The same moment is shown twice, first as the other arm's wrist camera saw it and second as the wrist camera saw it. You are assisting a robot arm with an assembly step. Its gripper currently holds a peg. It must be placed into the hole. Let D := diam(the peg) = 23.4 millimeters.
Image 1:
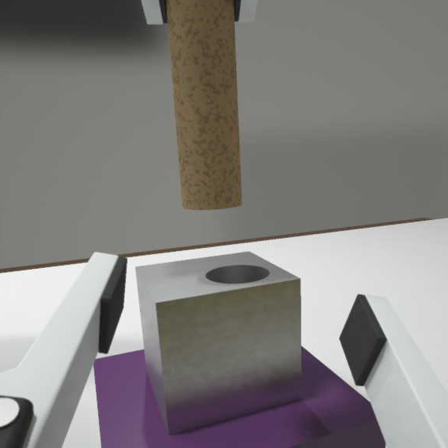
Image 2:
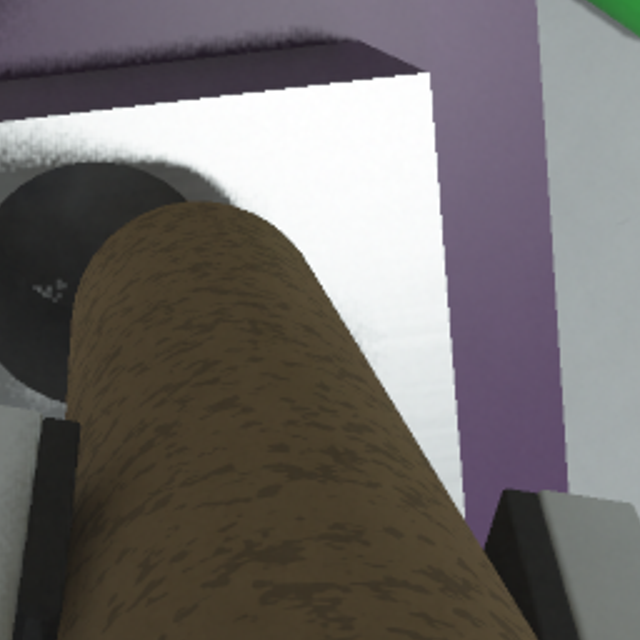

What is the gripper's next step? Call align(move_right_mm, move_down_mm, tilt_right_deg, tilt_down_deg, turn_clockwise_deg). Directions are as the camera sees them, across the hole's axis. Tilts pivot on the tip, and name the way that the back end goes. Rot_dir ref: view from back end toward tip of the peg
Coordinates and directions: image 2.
align(-9.5, 1.9, 0, 0, 0)
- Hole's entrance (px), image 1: (237, 273)
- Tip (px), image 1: (212, 205)
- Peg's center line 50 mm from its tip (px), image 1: (204, 67)
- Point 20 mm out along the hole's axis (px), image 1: (235, 226)
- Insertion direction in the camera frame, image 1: [0.04, 0.97, 0.25]
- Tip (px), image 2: (198, 326)
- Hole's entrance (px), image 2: (96, 286)
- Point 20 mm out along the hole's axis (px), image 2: (96, 326)
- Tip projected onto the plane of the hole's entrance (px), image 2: (184, 267)
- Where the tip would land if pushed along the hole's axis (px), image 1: (216, 277)
